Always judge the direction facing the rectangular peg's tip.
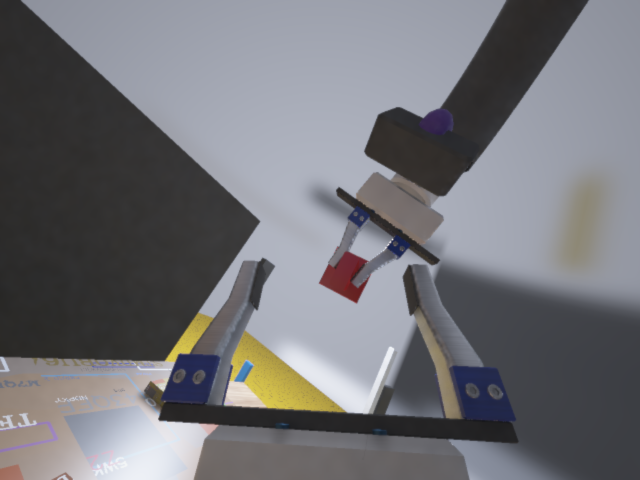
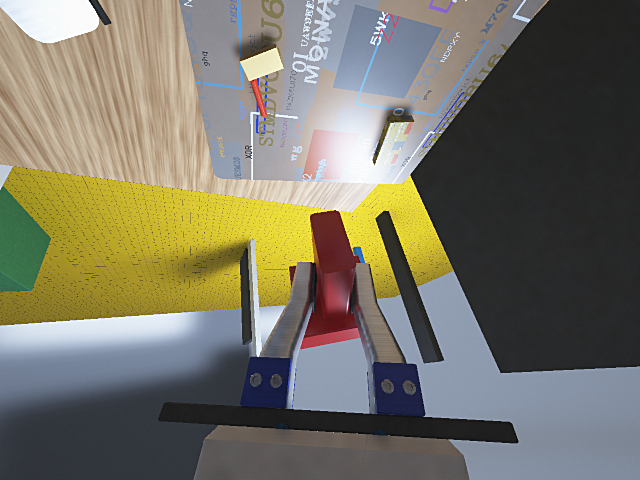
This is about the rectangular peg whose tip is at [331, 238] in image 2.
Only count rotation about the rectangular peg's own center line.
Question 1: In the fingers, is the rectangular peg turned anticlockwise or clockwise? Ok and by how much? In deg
anticlockwise, 12.8 degrees

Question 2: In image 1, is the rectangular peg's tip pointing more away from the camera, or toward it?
toward

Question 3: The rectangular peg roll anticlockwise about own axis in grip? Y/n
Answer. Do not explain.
yes

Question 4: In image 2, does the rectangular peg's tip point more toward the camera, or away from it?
toward
